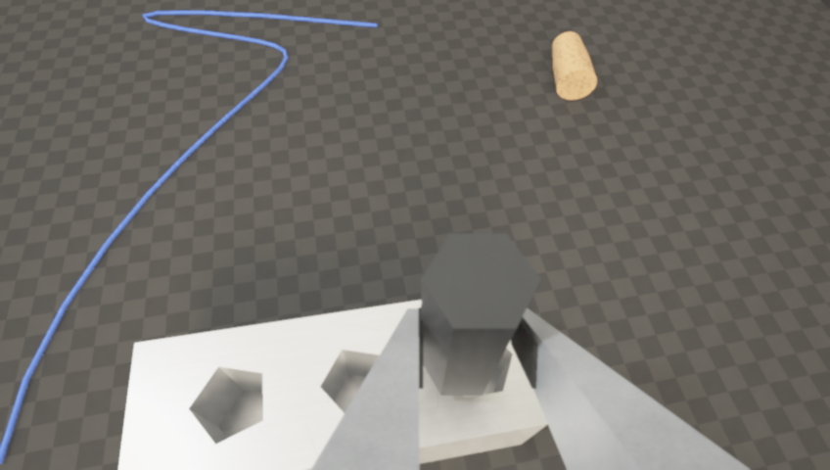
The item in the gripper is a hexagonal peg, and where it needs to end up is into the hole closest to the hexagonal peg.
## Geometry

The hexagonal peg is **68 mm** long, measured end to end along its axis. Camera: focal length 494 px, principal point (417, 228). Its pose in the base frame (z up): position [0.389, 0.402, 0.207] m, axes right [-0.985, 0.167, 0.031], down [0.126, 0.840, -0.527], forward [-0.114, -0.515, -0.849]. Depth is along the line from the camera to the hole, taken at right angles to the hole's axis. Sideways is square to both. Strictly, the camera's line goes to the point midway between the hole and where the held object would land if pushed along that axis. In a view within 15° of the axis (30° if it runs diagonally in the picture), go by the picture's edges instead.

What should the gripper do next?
Turn the hexagonal peg 10° counterclockwise, as seen from its top. Move the hexagonal peg 5.2 mm right and 4.7 mm away from the camera. Then guide it straight in.
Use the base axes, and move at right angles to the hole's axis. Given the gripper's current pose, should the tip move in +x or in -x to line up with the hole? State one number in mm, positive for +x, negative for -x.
-7.0
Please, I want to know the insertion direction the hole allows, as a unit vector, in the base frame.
[0.00, 0.00, -1.00]
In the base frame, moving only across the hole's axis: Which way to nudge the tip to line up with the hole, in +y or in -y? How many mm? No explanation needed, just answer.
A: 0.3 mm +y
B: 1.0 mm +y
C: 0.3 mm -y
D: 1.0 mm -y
D
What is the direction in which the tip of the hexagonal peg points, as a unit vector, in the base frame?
[-0.03, -0.02, -1.00]
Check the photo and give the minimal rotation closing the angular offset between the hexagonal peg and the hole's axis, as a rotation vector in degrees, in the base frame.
[1, -2, 0]
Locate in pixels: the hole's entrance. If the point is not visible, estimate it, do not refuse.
(475, 360)
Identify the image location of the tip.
(460, 360)
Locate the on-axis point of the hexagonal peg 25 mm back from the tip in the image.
(465, 337)
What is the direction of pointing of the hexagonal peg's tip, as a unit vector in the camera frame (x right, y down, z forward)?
[0.00, 0.51, 0.86]
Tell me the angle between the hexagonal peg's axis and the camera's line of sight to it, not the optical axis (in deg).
16
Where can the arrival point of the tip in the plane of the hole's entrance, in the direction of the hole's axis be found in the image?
(457, 366)
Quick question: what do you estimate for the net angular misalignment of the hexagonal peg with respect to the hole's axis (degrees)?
2
